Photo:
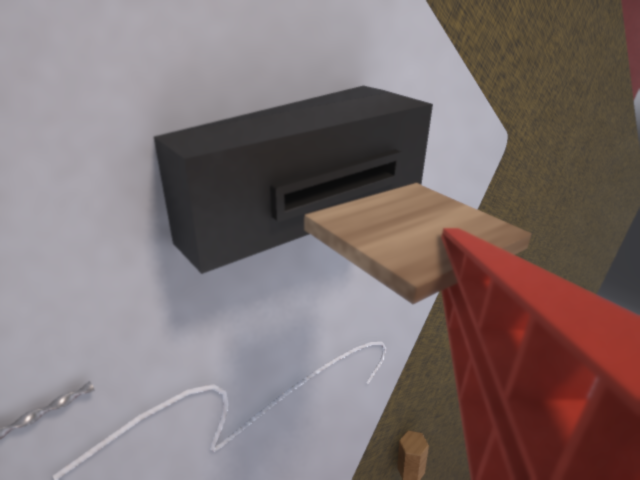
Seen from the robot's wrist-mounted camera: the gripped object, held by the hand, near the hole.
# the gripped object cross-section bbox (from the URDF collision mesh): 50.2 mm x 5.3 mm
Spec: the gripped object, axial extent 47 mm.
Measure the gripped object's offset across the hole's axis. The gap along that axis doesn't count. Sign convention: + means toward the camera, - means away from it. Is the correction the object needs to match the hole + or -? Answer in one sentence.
The correction is +.
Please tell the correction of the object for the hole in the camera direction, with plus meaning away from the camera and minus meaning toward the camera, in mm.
-1.2 mm
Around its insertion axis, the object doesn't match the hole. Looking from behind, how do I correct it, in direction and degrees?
Counter-clockwise by 2.3°
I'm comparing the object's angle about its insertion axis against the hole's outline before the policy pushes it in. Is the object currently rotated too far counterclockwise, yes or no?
No.
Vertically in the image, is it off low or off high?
Low
